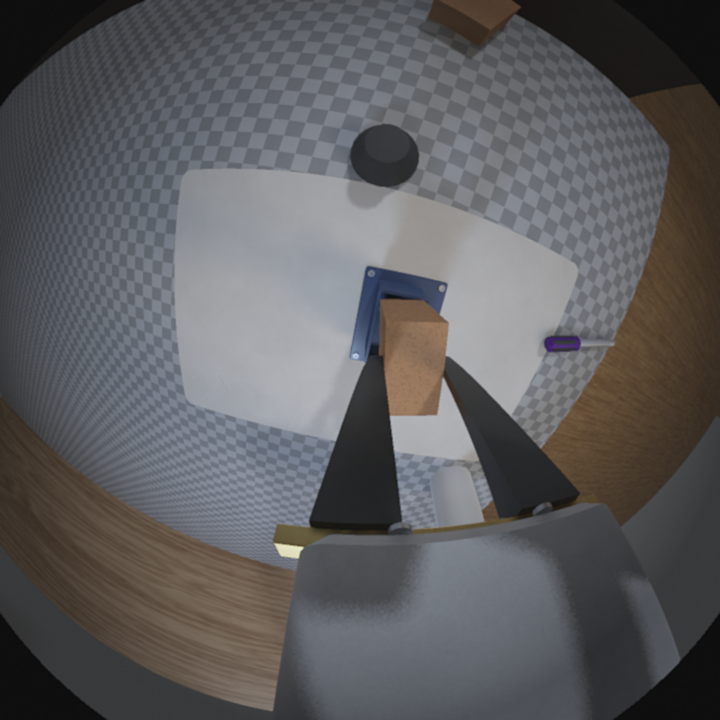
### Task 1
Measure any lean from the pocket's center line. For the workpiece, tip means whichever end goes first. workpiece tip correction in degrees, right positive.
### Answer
2

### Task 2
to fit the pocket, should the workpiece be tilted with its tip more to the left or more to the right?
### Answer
right

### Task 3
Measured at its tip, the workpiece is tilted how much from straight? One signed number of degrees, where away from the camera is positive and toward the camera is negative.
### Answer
+6°

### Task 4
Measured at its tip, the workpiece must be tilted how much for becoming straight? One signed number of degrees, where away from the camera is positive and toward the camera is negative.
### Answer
-6°

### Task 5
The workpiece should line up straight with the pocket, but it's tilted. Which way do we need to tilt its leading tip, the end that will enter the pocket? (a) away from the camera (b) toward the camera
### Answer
b

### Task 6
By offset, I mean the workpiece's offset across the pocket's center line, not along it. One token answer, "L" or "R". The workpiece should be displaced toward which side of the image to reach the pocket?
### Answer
L

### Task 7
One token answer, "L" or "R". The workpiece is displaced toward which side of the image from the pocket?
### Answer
R

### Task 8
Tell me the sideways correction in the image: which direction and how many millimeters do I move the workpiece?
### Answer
Left, 2.7 mm

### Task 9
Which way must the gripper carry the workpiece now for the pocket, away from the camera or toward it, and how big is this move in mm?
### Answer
Toward the camera, 1.5 mm.

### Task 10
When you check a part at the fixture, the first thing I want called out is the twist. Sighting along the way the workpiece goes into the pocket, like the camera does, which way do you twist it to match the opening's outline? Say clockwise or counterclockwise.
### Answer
clockwise

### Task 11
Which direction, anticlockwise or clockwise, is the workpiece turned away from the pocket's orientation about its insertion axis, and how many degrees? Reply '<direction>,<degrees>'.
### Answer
anticlockwise,10
